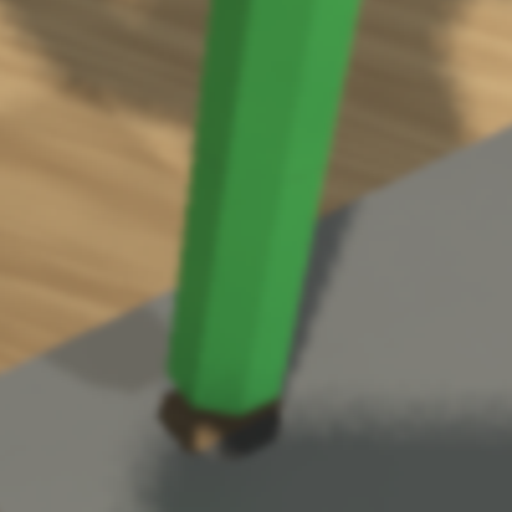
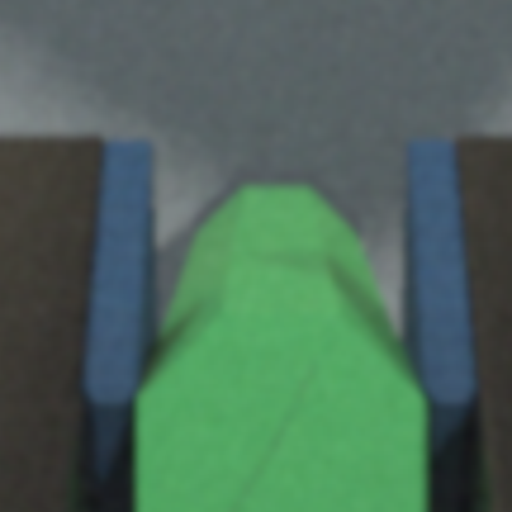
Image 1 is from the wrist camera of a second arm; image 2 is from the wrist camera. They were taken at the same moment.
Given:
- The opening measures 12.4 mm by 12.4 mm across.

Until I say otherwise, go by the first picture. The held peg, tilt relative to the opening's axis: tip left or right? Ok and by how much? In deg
0.1 deg right
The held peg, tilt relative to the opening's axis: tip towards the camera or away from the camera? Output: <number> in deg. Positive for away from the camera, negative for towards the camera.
0.1
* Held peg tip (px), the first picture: (225, 366)
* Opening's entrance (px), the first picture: (220, 408)
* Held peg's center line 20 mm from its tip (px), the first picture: (248, 224)
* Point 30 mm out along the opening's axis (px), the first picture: (255, 198)
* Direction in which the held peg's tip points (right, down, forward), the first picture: [-0.03, 0.60, 0.80]
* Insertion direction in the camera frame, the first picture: [-0.03, 0.60, 0.80]
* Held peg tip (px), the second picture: (276, 267)
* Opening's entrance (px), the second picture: (276, 256)
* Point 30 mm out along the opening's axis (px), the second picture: (275, 297)
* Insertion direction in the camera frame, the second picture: [0.00, 0.09, 1.00]
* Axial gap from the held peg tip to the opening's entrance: 7 mm
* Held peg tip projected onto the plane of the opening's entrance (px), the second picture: (276, 259)
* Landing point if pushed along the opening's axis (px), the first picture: (218, 407)
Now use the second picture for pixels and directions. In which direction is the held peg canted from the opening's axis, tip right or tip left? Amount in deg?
0.2 deg left
